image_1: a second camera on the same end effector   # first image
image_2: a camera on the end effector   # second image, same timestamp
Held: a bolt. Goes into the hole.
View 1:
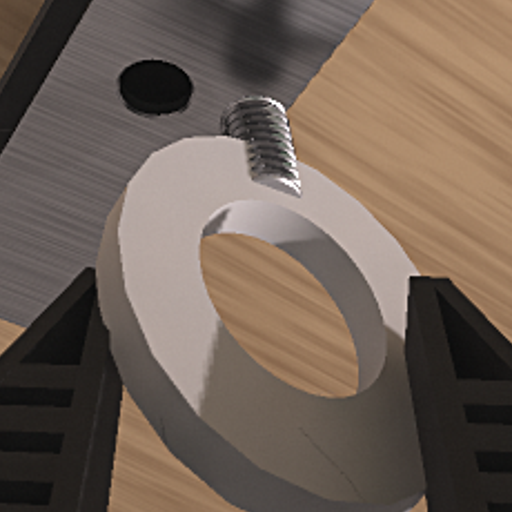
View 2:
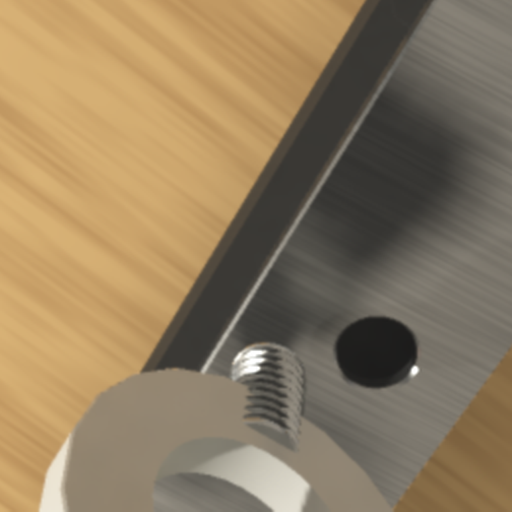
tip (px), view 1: (253, 120)
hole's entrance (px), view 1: (155, 89)
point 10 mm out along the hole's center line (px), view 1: (148, 142)
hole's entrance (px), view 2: (376, 354)
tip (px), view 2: (269, 373)
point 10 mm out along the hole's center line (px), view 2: (386, 400)
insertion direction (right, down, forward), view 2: [0.07, -0.26, 0.96]
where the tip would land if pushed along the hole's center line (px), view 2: (268, 350)
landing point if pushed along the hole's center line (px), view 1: (253, 93)
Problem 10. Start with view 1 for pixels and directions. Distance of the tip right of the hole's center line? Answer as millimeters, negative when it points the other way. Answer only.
+14.5
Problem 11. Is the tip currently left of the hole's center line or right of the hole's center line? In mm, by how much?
14.5 mm right
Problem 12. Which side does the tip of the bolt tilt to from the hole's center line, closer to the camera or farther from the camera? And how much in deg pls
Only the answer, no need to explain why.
4 degrees farther
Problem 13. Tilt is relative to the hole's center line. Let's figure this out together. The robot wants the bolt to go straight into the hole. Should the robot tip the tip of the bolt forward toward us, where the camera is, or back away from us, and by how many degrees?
Forward toward us, 4 degrees.
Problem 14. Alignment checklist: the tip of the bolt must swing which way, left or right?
right
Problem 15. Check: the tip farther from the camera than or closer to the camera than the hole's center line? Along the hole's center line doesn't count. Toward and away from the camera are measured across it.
closer
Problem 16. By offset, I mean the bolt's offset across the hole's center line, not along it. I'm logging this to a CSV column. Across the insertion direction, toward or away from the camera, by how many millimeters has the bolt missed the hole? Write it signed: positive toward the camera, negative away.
0.8
